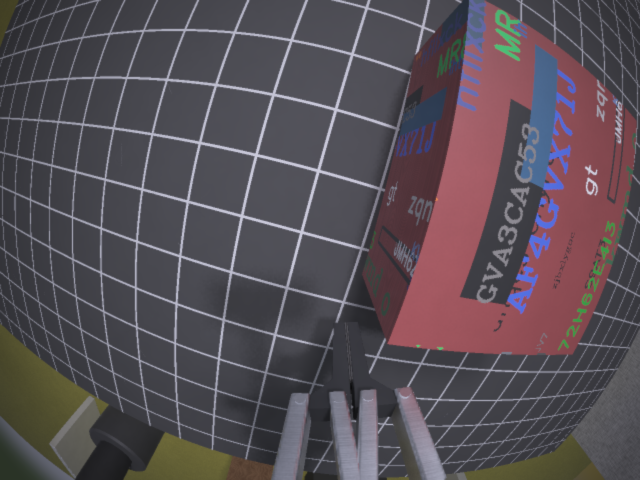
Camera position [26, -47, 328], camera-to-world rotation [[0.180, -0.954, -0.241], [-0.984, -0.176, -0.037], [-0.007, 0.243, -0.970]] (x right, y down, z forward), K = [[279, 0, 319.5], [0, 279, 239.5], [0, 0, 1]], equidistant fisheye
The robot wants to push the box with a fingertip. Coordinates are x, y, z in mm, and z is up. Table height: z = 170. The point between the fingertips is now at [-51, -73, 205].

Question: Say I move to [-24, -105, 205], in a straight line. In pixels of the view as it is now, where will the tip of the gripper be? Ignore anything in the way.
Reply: [417, 294]

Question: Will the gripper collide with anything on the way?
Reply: Yes.

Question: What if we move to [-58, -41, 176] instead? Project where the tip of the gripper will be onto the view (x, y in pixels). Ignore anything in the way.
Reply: [288, 308]
